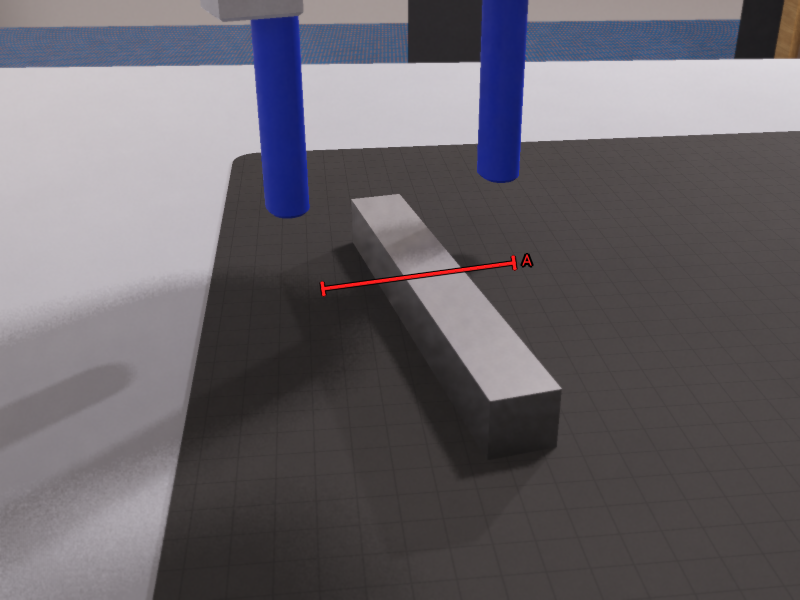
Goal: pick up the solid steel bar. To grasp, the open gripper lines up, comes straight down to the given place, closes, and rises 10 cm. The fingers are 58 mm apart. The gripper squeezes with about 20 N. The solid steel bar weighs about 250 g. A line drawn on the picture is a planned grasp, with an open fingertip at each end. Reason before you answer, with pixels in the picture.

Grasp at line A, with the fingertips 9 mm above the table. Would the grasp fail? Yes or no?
Open fingertips: (322, 288) and (514, 262)
Way in: clear.
The fingers overlap it by 6 mm from their tips.
Width at the pads: 16 mm
Once gripped, the pads press on it head-on.
Weight: about 250 g
Center of mass: (434, 299), 13 mm horizontally from the middle of where it's gripped
The pads can hold that.
Answer: No
